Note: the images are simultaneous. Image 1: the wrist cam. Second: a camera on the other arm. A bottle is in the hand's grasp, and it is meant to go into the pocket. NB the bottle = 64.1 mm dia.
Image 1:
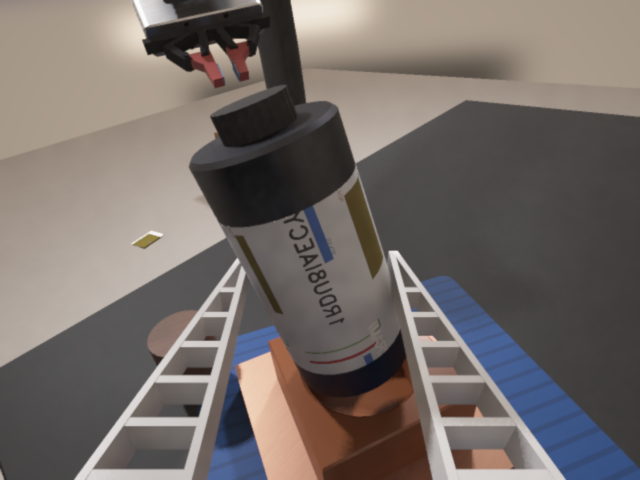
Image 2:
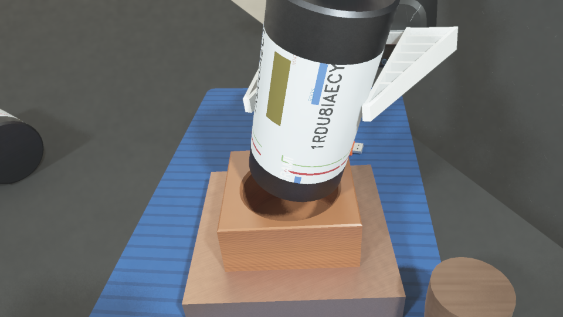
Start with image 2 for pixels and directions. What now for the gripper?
Swing the bottle's back end 11° to the left and 9° away from the viewer, pivoting on its leading end. Shift the bottle 4 mm to the left and 2 mm toward the viewer. Then push it straight in.
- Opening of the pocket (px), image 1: (359, 360)
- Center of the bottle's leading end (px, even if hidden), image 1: (353, 349)
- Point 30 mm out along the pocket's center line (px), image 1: (357, 324)
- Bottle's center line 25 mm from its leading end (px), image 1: (339, 317)
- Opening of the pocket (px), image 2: (290, 185)
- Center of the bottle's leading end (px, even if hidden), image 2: (295, 167)
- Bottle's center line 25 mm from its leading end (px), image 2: (301, 140)
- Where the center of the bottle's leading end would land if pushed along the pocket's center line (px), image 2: (296, 183)
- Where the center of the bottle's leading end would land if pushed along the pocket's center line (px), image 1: (354, 365)

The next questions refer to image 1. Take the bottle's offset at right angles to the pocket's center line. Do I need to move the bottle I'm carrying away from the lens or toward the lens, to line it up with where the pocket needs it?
I need to move it away from the lens.
